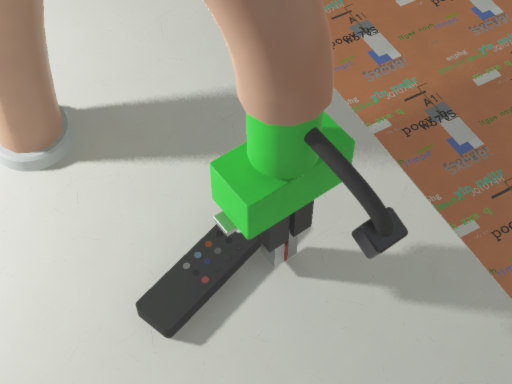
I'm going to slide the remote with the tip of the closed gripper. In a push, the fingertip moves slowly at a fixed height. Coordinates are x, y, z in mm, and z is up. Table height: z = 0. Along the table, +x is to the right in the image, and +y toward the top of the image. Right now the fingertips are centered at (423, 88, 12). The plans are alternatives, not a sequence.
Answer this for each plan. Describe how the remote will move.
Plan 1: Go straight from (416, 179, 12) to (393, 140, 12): It slides along with almost no turn.
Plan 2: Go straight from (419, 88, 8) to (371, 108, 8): It slides, and turns counterclockwise by about 25° (seen from above).
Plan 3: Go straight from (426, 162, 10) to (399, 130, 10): It slides along with almost no turn.
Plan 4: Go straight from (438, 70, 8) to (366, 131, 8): It slides, and turns counterclockwise by about 35° (seen from above).
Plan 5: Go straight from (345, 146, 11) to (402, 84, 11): It slides, and turns clockwise by about 40° (seen from above).
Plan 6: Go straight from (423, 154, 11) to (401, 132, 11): It slides along with almost no turn.
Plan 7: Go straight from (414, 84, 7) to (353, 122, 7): It slides, and turns counterclockwise by about 40° (seen from above).
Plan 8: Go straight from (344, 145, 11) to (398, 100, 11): It slides, and turns clockwise by about 30° (seen from above).
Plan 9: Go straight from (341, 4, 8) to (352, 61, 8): It slides, and turns clockwise by about 15° (seen from above).
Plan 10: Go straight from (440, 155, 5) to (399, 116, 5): It slides along with almost no turn.
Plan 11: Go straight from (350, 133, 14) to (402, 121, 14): It slides, and turns clockwise by about 25° (seen from above).
